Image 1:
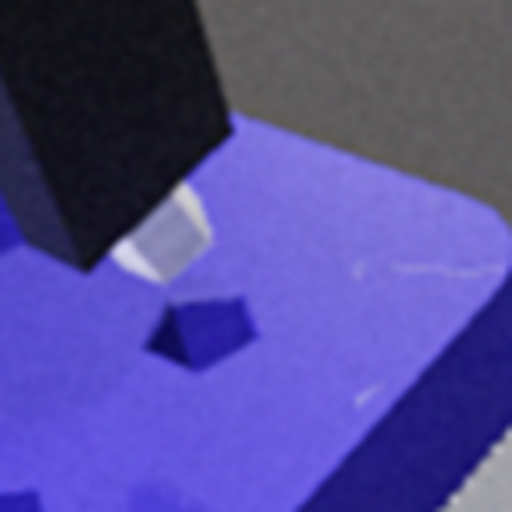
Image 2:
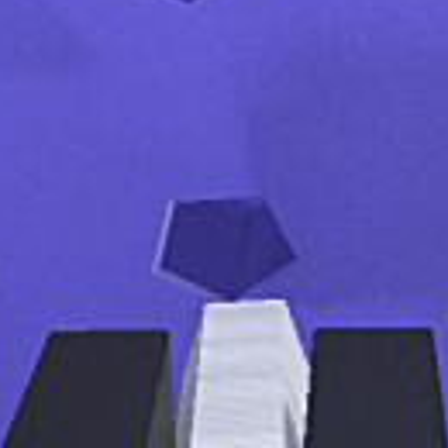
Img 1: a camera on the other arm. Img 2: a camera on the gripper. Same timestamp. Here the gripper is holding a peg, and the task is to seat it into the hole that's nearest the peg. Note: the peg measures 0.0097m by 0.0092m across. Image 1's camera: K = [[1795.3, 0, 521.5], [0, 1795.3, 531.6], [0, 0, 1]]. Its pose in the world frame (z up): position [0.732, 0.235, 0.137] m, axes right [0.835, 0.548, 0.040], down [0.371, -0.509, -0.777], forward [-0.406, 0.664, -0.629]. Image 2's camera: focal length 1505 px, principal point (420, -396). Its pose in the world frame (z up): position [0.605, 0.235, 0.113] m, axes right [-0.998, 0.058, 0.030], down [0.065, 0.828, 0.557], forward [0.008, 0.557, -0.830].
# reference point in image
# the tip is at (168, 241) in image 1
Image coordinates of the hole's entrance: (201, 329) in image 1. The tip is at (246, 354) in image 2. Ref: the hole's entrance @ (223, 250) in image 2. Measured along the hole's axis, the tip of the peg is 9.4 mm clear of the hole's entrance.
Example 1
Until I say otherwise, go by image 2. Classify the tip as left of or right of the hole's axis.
Right
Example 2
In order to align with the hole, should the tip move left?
Yes
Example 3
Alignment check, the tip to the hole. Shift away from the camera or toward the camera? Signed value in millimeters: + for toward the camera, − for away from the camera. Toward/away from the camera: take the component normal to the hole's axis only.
0.8
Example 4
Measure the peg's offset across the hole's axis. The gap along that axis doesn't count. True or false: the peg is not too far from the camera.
False
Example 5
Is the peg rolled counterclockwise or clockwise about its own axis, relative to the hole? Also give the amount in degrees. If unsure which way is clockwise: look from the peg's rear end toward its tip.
Clockwise, 4°
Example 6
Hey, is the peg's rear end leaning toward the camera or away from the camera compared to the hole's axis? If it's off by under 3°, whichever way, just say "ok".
Toward
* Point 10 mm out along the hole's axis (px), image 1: (178, 253)
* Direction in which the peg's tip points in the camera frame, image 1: [0.33, 0.43, 0.84]
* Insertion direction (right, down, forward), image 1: [0.09, 0.64, 0.76]
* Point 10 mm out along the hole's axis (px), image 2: (209, 349)
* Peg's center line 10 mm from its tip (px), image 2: (242, 431)
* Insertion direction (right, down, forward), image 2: [-0.02, -0.35, 0.94]
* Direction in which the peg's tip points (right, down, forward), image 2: [-0.09, -0.04, 1.00]
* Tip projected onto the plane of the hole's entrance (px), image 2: (256, 260)
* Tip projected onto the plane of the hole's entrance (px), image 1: (190, 313)
